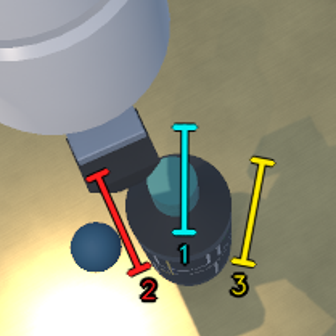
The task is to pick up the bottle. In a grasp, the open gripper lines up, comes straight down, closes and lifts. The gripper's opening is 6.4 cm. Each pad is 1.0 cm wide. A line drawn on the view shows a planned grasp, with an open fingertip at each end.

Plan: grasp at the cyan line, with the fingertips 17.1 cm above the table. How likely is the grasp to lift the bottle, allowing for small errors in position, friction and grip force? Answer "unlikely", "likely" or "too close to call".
likely
